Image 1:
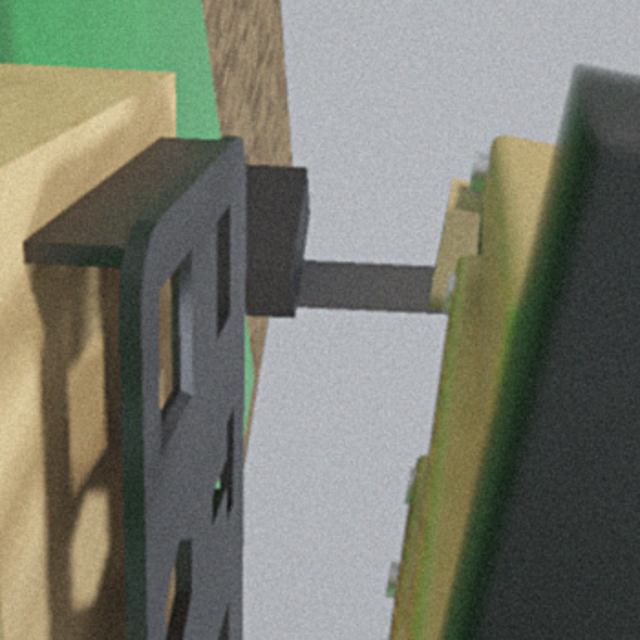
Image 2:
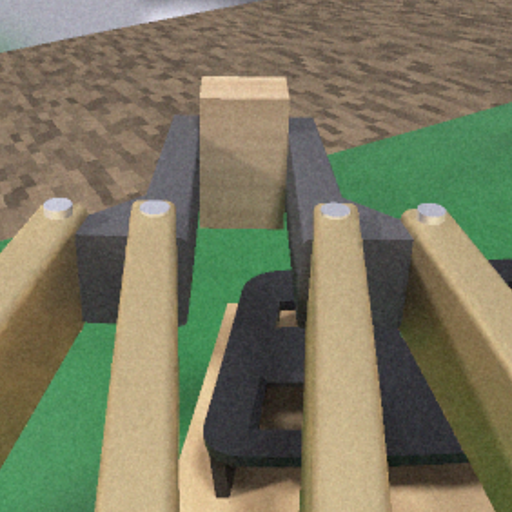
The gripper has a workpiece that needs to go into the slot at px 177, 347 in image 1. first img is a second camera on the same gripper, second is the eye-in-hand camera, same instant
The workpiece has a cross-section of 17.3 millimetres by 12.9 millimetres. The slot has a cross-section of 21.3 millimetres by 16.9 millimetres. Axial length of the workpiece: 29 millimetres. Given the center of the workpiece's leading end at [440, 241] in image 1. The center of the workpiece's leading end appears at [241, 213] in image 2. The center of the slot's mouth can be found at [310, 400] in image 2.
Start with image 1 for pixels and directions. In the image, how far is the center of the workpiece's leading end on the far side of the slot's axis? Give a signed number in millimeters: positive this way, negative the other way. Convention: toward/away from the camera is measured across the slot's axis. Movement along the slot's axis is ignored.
10.0
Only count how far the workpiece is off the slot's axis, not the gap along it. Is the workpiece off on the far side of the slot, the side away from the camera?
Yes
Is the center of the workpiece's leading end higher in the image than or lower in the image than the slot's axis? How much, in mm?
17.9 mm higher
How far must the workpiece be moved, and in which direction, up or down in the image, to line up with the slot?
17.9 mm down
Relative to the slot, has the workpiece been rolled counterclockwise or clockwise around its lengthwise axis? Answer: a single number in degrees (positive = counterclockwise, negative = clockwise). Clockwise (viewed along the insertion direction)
8
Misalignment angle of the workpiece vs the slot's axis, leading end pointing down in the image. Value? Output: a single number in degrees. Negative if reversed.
-8
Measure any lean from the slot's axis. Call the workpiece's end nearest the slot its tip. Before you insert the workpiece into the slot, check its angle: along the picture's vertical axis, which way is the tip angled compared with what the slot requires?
Up
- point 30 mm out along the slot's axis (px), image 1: [382, 357]
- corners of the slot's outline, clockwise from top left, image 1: [189, 260], [190, 390], [163, 441], [161, 298]
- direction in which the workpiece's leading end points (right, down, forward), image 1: [-0.98, -0.19, 0.00]
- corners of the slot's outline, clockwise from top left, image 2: [266, 377], [361, 375], [359, 424], [256, 424]
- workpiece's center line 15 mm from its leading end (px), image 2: [243, 149]
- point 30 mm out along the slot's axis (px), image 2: [302, 281]
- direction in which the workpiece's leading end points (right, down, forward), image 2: [0.01, 0.93, 0.37]
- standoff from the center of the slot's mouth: 38.0 mm
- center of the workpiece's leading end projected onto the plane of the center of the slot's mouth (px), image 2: [258, 359]
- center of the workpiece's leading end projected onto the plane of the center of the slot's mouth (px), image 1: [199, 230]
